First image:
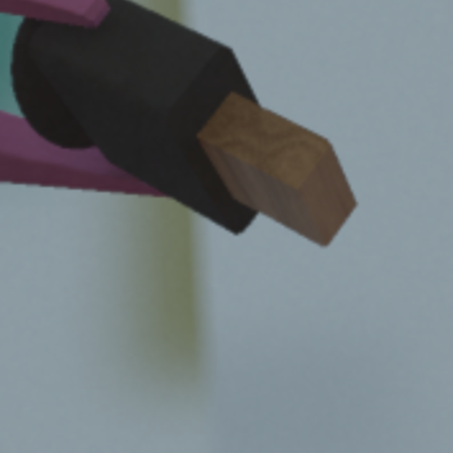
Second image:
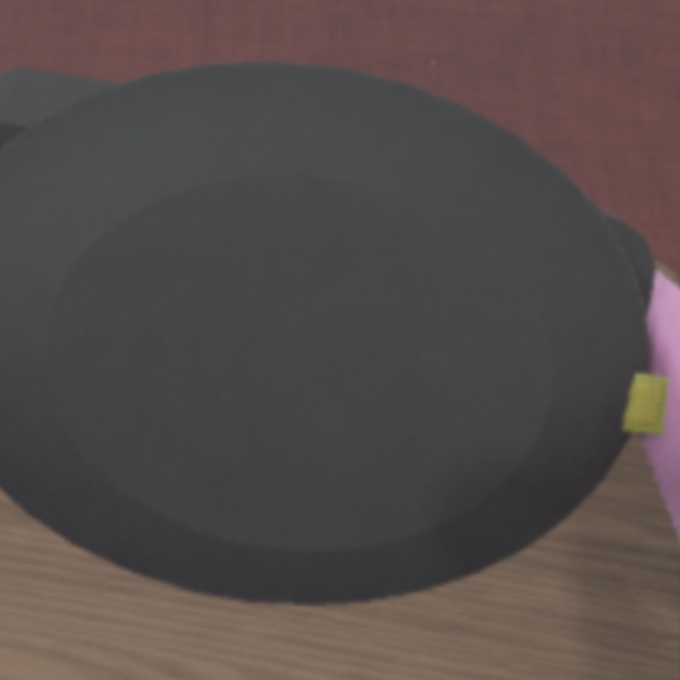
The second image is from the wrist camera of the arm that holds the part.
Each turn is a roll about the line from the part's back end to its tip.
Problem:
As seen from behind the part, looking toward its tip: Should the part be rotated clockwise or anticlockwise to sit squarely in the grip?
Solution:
Anticlockwise
